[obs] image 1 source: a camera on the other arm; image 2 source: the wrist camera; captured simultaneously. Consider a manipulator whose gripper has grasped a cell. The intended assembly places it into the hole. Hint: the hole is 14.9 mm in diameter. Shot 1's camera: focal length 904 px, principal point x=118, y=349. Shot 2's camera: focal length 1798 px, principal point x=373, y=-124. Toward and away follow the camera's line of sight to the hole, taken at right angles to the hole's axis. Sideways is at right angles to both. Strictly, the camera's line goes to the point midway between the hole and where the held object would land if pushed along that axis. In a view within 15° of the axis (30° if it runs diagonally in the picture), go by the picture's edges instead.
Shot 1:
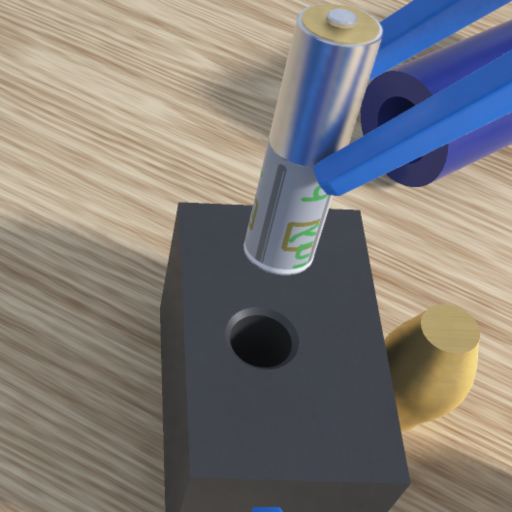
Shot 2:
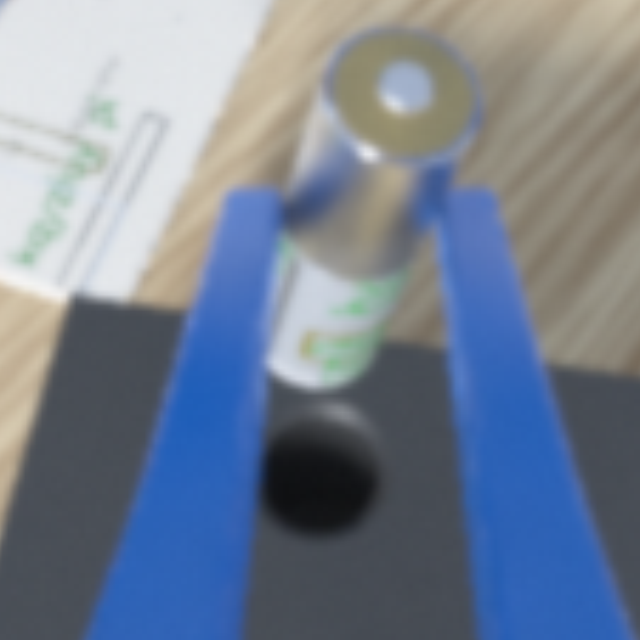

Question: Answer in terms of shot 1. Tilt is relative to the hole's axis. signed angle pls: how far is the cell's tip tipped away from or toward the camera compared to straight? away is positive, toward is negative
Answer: -10°
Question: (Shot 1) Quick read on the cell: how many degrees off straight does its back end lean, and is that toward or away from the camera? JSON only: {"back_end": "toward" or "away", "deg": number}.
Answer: {"back_end": "away", "deg": 10}
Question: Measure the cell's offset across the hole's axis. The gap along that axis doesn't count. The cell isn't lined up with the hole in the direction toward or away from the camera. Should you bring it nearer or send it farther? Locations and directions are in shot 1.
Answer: Farther
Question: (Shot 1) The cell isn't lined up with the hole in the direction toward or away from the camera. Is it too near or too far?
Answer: Too near
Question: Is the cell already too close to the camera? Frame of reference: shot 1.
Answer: Yes
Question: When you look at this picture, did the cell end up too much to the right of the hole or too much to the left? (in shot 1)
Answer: left
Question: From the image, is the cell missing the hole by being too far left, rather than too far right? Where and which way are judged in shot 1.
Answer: Yes
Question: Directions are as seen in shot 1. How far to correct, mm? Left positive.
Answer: -2.8 mm
